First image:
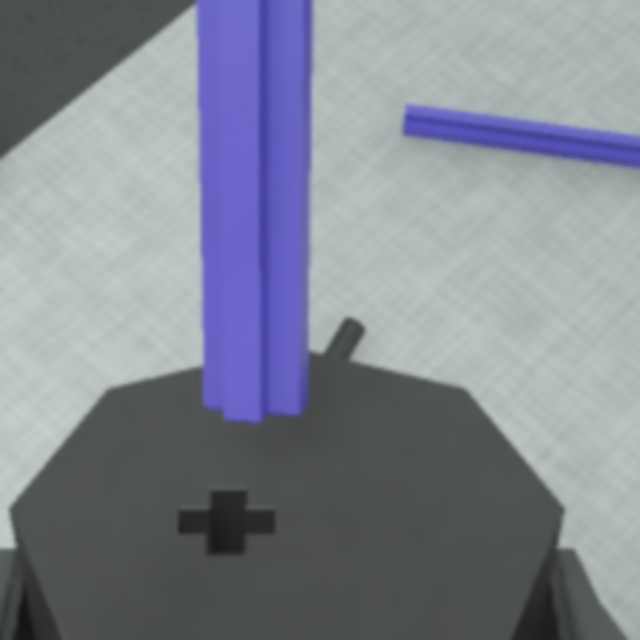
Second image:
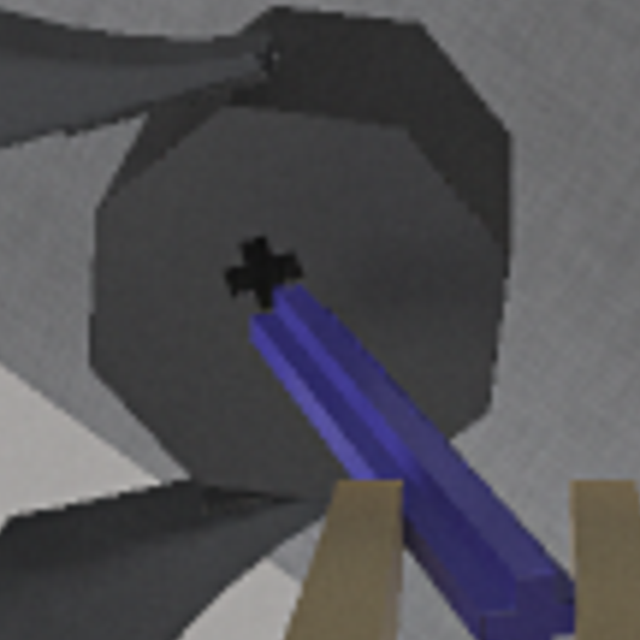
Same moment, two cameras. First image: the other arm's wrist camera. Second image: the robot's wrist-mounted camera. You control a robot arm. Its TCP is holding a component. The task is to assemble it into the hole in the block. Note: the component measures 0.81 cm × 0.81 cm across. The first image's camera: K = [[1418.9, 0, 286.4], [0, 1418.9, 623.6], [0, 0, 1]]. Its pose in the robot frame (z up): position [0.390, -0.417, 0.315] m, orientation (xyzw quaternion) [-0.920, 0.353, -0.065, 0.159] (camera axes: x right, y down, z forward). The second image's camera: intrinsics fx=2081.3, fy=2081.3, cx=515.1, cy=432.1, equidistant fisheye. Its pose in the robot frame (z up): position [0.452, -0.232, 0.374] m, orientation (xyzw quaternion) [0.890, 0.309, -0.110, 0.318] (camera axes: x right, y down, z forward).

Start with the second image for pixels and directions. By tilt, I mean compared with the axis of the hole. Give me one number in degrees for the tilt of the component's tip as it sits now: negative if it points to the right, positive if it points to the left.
+17°

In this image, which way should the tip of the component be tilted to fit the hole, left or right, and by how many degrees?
Right, 17 degrees

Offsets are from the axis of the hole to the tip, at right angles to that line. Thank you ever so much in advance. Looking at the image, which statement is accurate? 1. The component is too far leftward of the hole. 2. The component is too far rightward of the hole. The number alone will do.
2

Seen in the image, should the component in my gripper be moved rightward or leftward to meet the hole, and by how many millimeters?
Leftward, 4 mm

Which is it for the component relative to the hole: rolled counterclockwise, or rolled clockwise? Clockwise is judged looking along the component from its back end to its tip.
clockwise

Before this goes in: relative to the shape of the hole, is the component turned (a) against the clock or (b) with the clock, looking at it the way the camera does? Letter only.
b

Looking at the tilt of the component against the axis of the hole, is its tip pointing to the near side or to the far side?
far side

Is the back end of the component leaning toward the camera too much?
Yes

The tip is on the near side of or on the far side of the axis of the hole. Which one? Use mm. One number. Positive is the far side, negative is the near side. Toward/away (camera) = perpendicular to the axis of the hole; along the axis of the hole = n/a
1
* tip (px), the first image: [255, 407]
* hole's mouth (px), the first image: [226, 520]
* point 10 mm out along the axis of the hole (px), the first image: [223, 429]
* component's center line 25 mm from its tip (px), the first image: [255, 89]
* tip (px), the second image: [289, 323]
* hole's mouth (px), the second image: [263, 274]
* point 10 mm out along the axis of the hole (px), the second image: [253, 309]
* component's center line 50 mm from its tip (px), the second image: [432, 497]
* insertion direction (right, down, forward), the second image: [0.00, -0.43, 0.90]
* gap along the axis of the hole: 10 mm
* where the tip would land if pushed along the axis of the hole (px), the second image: [298, 288]
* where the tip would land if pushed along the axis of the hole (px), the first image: [257, 496]

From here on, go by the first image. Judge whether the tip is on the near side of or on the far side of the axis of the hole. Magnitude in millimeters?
far side, 3 mm
